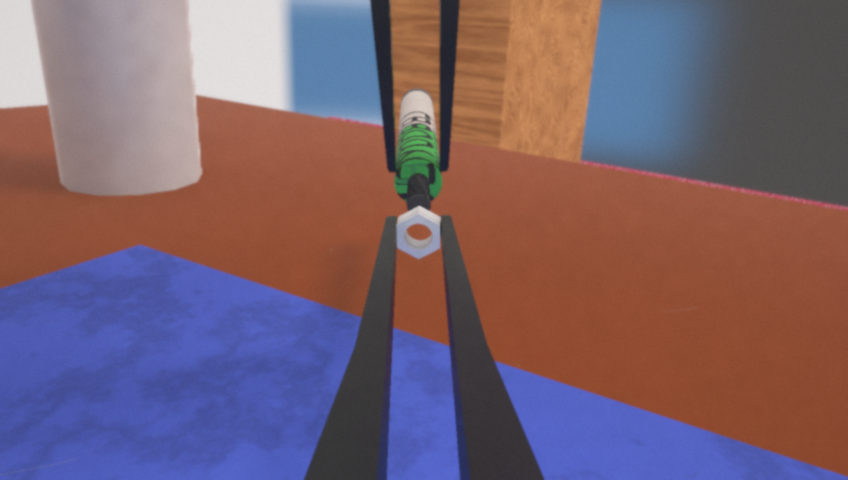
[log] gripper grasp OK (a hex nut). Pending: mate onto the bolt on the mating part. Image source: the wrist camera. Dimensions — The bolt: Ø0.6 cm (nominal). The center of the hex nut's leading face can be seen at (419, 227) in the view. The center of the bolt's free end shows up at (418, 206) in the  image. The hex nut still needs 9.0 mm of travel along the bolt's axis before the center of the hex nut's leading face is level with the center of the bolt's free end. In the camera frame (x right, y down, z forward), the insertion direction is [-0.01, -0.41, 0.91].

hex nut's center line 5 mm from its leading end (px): (418, 236)
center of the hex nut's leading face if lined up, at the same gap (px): (418, 220)
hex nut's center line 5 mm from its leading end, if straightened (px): (419, 236)
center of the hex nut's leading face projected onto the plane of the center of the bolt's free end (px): (419, 213)
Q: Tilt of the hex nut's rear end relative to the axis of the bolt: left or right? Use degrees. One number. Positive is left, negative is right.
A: 3.8
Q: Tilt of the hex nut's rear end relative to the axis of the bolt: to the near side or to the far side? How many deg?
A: near side, 0.2 degrees
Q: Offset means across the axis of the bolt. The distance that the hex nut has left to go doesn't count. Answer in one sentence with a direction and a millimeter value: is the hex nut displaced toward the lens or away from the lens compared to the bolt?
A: It is displaced 1.8 mm away from the lens.
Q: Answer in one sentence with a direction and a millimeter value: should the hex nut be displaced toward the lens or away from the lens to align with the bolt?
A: It should be displaced 1.8 mm toward the lens.
